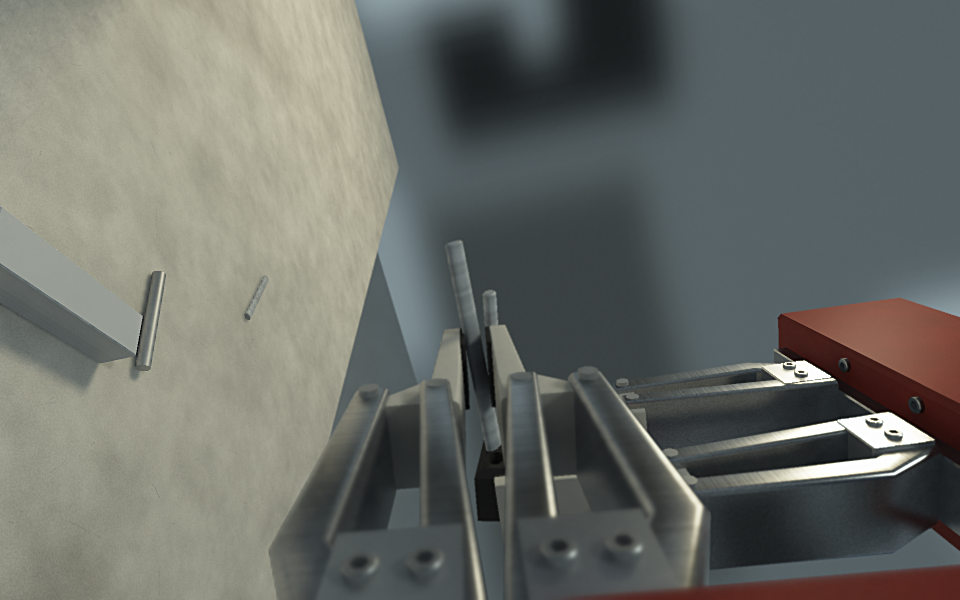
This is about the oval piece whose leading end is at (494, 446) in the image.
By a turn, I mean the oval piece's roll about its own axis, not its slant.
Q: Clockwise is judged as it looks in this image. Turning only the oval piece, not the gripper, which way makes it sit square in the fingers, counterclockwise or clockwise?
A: counterclockwise
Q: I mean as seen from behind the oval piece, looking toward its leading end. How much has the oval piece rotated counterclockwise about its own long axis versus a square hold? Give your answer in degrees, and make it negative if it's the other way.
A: -30
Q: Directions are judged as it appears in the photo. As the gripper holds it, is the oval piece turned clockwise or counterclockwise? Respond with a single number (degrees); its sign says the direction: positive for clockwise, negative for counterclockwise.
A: 30
